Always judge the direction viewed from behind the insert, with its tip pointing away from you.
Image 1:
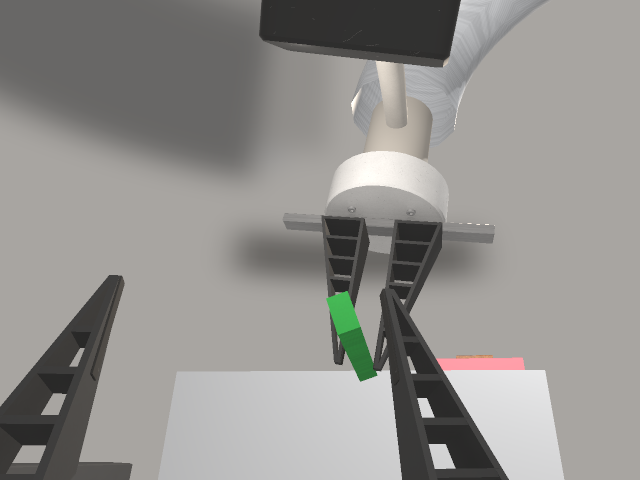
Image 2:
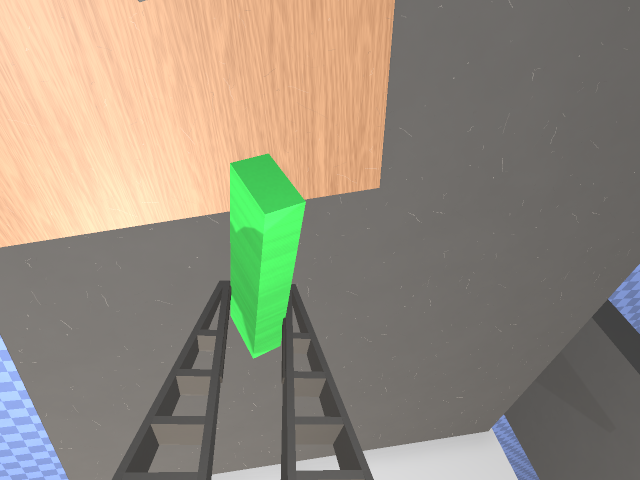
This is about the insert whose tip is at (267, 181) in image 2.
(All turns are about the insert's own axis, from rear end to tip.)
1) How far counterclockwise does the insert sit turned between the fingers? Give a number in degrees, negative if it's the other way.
-29
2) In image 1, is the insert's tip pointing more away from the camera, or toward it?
Toward
